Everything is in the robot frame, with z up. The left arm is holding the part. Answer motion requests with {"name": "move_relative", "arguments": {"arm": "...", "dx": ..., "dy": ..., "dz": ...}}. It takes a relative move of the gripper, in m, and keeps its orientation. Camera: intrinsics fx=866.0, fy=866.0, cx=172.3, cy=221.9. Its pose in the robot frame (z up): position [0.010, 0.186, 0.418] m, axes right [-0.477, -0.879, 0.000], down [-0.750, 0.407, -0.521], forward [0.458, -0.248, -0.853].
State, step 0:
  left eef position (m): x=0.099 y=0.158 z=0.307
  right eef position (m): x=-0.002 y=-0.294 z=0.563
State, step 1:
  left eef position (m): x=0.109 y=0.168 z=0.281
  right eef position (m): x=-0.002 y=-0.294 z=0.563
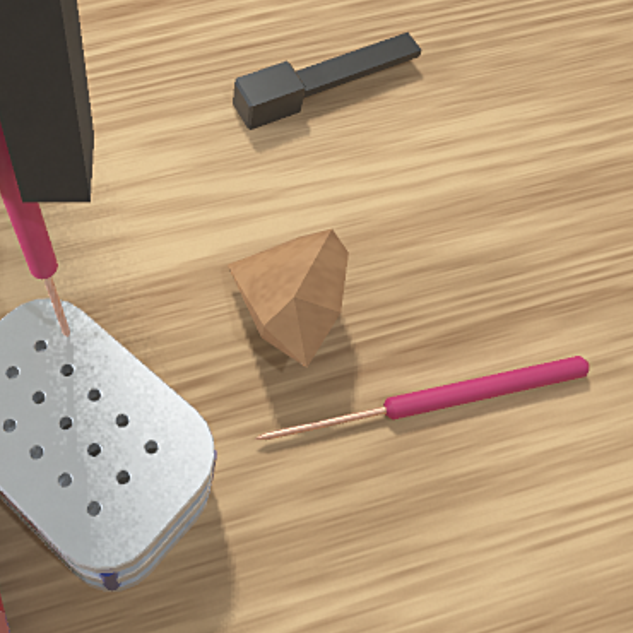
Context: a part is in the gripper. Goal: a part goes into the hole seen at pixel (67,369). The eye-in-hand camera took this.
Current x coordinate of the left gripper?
0.109

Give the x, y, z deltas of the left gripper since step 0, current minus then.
x=0.010 y=0.010 z=-0.026

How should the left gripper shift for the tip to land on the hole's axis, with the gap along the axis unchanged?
{"name": "move_relative", "arguments": {"arm": "left", "dx": -0.009, "dy": 0.004, "dz": 0.000}}
